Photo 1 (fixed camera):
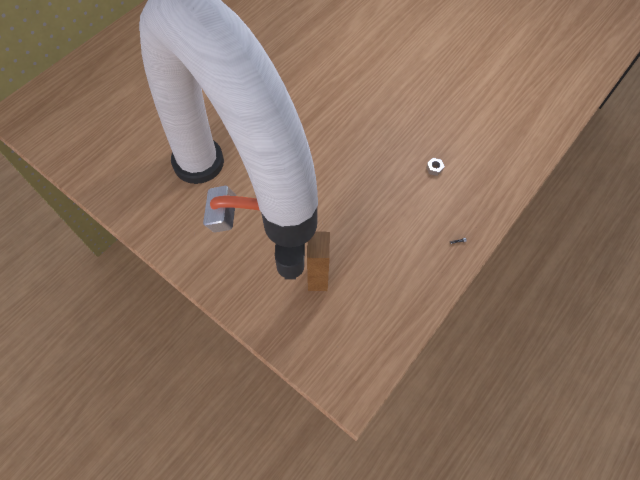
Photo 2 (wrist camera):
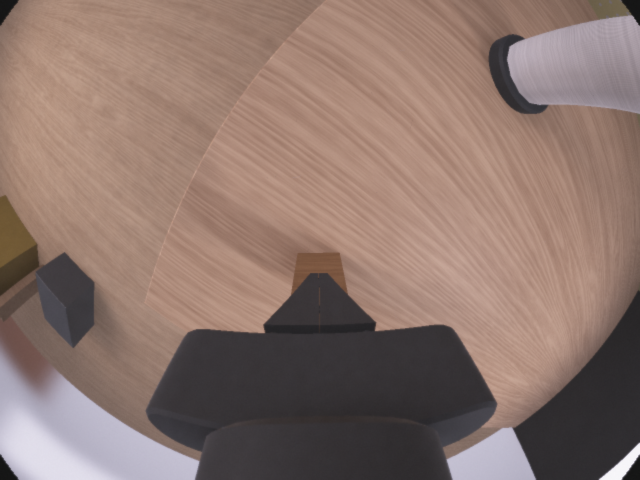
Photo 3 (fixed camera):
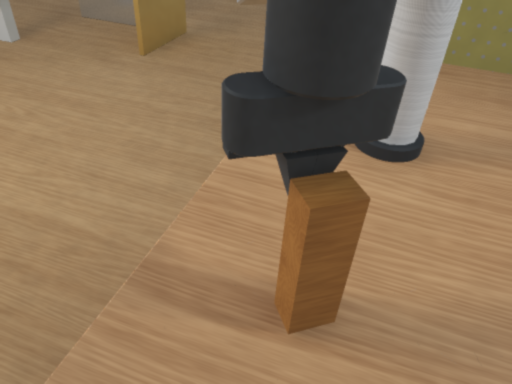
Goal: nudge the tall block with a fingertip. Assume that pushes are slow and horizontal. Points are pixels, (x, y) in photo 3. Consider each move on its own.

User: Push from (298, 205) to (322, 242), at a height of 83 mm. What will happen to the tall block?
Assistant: It starts to tip over.

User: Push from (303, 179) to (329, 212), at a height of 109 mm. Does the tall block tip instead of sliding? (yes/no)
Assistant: yes
